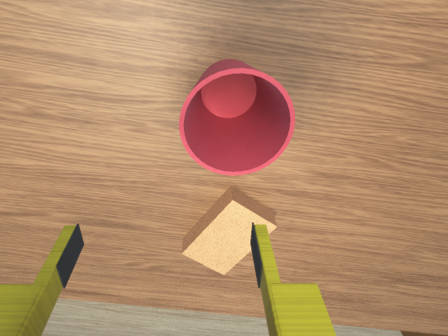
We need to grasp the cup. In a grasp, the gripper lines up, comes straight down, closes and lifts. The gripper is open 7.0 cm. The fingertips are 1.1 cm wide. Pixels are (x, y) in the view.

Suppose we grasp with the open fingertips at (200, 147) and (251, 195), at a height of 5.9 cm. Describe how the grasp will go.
A finger hits the cup on the way in.
